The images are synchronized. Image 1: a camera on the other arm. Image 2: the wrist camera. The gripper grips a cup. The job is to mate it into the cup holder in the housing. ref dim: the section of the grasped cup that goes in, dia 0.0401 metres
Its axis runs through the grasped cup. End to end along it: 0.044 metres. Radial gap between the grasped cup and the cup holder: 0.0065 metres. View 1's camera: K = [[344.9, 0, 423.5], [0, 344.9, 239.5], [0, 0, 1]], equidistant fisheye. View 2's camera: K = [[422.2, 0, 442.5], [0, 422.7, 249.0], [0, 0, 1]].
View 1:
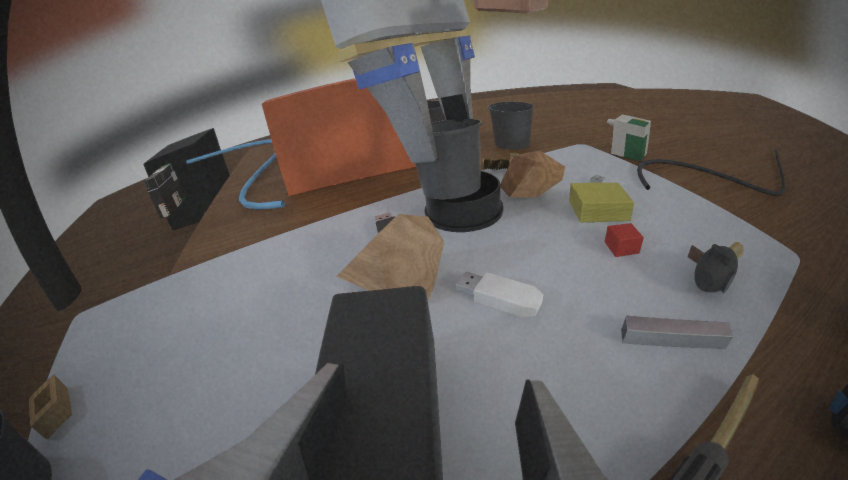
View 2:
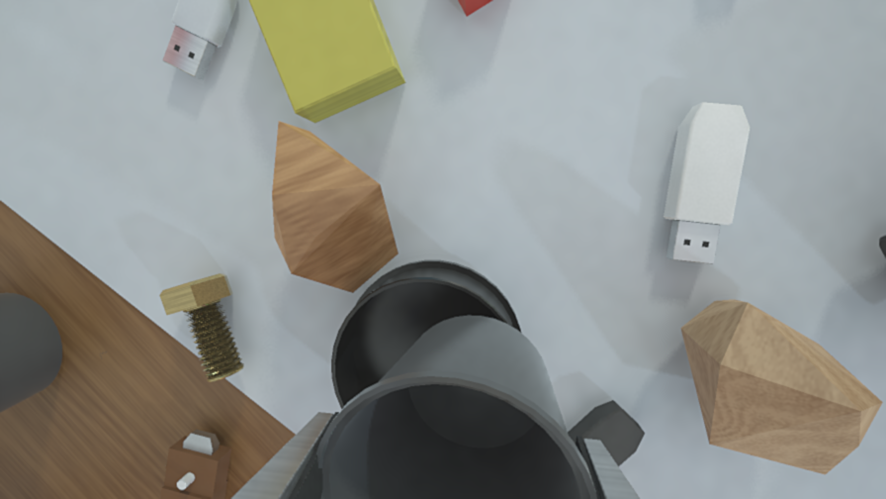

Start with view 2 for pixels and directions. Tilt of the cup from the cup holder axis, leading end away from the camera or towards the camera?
towards
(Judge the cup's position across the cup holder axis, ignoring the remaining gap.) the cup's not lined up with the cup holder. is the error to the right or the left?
to the right
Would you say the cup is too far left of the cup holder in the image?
No
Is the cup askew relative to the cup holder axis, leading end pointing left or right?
right
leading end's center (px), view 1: (451,188)
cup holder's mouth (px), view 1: (462,184)
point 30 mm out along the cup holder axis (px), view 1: (458,145)
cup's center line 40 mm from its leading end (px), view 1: (443,131)
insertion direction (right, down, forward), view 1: [0.12, 0.82, 0.56]
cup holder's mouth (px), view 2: (424,373)
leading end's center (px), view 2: (475,384)
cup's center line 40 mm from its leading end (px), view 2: (451,492)
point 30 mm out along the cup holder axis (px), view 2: (405,427)
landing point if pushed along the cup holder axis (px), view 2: (475,379)
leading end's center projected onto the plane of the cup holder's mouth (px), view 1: (452,192)
